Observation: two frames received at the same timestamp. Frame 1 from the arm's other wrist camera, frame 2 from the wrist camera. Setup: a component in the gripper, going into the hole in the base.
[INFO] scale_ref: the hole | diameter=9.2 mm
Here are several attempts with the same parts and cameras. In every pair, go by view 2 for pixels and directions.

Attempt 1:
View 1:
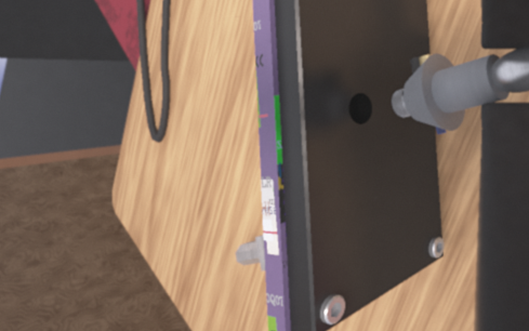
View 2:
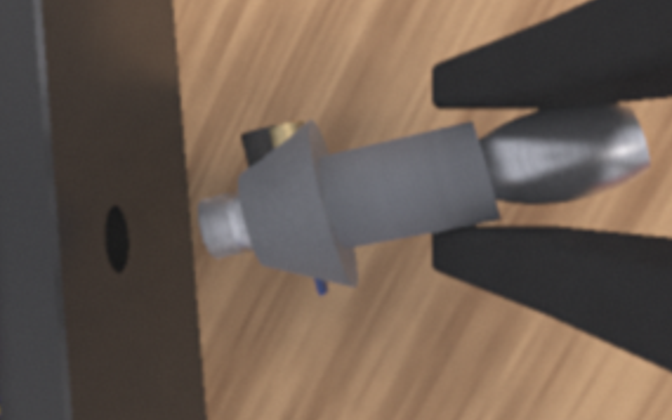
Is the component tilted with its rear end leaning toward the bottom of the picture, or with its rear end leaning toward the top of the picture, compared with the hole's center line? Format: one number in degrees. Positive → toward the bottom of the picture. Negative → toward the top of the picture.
-9
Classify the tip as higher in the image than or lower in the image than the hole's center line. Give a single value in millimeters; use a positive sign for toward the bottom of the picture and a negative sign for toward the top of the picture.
-0.8
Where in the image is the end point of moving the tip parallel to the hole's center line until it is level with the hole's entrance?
[130, 232]

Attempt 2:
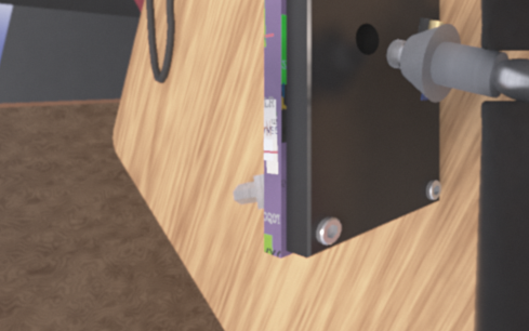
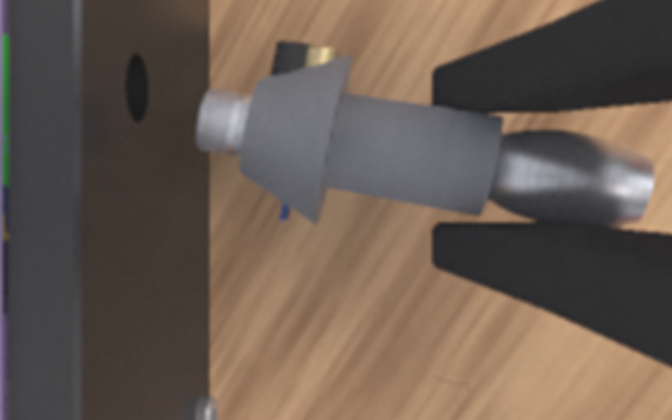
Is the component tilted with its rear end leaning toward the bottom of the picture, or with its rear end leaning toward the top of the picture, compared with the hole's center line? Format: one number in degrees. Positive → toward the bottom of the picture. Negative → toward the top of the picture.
11
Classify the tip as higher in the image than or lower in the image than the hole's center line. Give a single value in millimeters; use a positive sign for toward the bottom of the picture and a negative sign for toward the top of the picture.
4.4
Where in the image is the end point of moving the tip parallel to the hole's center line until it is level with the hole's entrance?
[144, 120]

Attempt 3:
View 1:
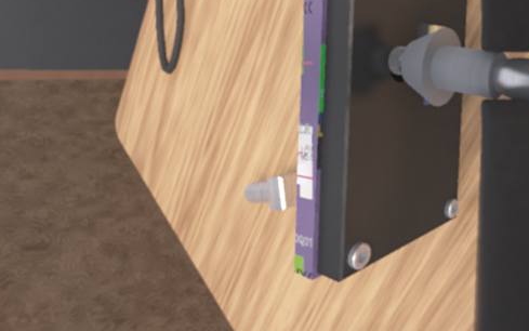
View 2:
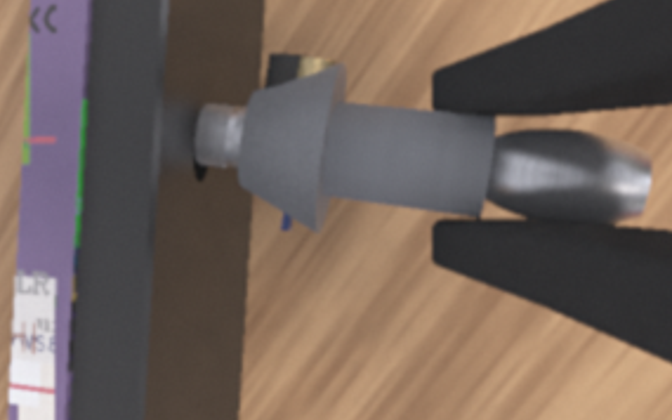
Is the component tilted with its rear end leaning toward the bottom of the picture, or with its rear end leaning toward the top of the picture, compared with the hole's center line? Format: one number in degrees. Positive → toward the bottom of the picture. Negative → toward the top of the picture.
4
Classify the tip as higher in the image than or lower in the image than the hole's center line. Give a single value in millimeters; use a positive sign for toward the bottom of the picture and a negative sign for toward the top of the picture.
-2.0
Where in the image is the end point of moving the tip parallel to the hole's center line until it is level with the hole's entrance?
[198, 133]

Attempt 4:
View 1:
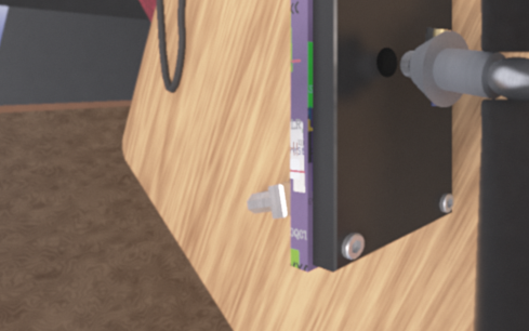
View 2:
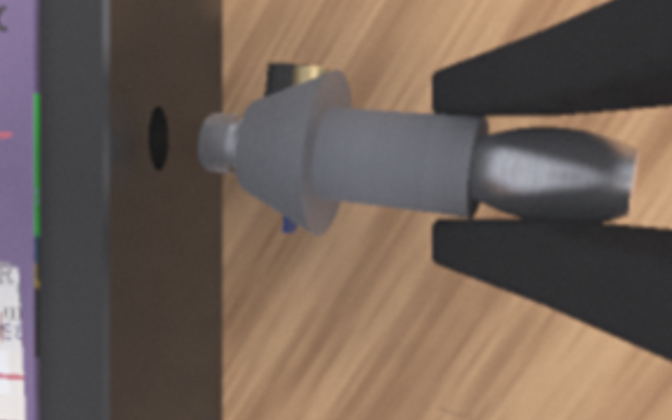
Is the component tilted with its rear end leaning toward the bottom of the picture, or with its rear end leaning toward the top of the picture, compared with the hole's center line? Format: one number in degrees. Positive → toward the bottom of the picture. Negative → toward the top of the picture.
6
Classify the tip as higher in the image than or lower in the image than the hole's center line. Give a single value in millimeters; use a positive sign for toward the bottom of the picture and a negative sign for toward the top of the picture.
0.6
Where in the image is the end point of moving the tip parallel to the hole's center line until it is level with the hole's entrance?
[166, 142]
